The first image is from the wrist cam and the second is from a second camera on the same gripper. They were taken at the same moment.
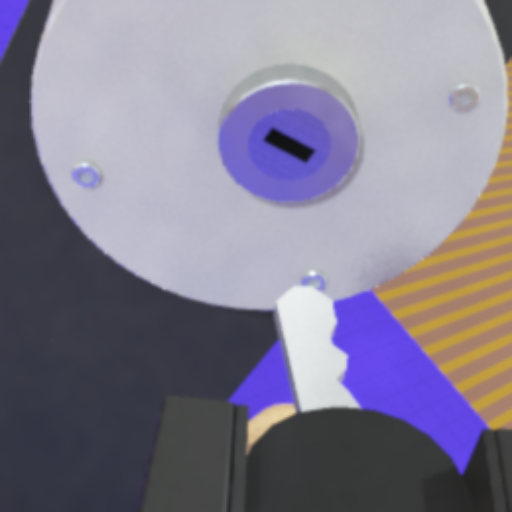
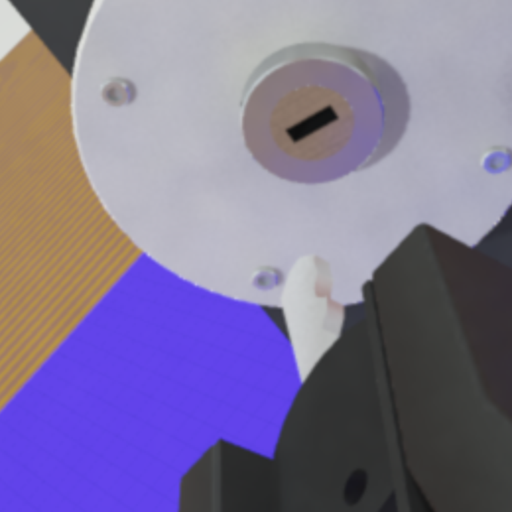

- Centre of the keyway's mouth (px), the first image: [289, 145]
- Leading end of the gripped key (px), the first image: [301, 293]
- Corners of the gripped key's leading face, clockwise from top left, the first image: [293, 286], [311, 286], [308, 299], [291, 299]
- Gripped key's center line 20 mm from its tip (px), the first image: [328, 400]
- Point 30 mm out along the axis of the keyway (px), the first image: [296, 250]
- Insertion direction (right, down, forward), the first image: [-0.03, -0.67, 0.74]
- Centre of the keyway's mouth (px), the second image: [312, 124]
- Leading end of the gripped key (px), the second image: [302, 268]
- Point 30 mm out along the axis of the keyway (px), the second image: [318, 221]
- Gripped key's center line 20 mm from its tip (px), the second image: [327, 352]
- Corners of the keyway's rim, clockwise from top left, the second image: [284, 129], [330, 104], [339, 118], [294, 143]
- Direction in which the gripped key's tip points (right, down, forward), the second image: [-0.10, -0.54, 0.84]
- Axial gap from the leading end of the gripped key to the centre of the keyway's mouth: 43.9 mm
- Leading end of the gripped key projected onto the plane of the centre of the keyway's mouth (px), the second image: [296, 116]
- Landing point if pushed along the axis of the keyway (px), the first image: [290, 129]
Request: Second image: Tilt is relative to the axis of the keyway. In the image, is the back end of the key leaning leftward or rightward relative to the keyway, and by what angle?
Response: Rightward, 8°
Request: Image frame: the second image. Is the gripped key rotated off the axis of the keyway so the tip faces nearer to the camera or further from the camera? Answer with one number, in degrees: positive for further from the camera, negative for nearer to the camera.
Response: 5
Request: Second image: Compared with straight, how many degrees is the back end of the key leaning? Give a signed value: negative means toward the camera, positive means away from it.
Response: -5°
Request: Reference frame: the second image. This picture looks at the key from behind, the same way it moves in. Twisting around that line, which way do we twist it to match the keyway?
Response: Clockwise.
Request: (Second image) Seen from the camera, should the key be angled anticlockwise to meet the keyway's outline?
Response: No
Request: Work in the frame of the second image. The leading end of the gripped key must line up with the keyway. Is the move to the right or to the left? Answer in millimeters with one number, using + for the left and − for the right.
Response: -2.6
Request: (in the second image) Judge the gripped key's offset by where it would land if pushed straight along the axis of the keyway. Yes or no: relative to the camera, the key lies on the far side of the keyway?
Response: No
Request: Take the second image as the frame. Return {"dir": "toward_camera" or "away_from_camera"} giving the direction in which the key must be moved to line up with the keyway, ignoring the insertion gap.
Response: {"dir": "away_from_camera"}
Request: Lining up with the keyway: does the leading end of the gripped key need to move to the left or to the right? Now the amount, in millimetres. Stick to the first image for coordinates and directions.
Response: 0.4 mm left
